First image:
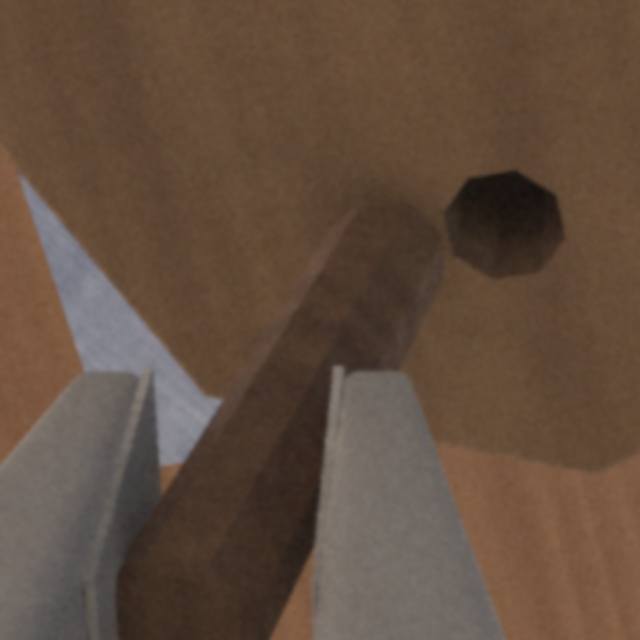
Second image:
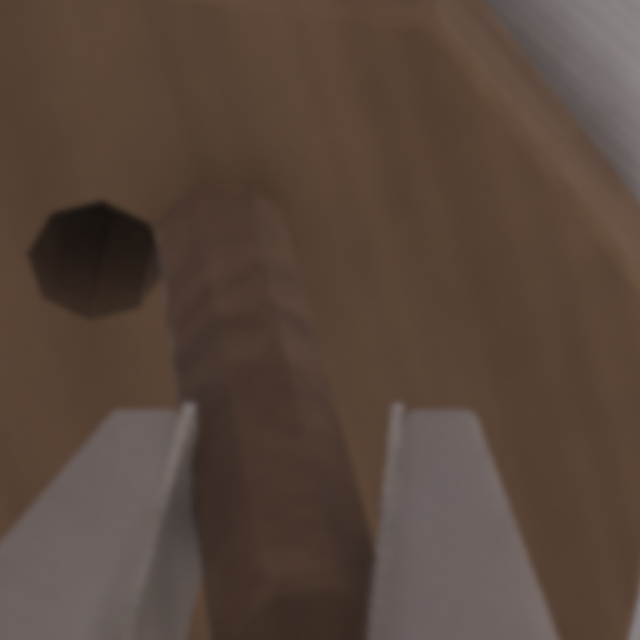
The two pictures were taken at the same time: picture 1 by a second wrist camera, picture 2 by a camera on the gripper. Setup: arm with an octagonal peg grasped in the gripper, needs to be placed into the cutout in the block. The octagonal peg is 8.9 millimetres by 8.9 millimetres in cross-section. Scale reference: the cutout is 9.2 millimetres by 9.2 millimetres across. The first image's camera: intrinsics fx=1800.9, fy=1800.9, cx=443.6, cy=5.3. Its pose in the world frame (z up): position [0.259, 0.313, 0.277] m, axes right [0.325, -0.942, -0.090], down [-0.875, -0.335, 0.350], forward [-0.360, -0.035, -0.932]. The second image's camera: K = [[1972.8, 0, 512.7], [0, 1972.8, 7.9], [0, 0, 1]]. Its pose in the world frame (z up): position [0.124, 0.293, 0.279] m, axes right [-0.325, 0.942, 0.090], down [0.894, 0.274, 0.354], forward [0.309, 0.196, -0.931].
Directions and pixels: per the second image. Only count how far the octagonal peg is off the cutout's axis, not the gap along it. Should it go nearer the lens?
No
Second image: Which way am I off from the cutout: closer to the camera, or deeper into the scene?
Closer to the camera.
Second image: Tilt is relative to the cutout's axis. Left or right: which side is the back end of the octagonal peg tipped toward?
Right
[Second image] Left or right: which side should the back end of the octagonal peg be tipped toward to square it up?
Left
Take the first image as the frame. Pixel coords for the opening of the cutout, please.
[504, 225]
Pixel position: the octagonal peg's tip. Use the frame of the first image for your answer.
[390, 247]
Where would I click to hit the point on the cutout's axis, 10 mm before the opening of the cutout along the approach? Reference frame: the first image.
[496, 288]
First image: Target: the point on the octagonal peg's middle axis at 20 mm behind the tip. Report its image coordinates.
[316, 380]
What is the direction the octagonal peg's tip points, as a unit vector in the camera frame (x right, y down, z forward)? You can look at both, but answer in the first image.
[0.23, -0.34, 0.91]
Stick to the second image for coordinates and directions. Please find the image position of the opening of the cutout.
[96, 261]
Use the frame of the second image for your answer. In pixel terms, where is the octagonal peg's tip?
[219, 234]
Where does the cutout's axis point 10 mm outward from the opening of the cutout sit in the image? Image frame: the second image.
[80, 330]
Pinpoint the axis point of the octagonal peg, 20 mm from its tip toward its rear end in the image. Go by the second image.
[249, 379]
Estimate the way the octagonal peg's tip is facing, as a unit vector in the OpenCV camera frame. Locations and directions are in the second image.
[-0.23, -0.35, 0.91]
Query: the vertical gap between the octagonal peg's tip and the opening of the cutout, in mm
0.7
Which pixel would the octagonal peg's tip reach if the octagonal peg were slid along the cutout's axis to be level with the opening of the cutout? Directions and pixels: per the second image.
[220, 230]
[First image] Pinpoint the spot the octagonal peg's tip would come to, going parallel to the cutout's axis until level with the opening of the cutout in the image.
[391, 243]
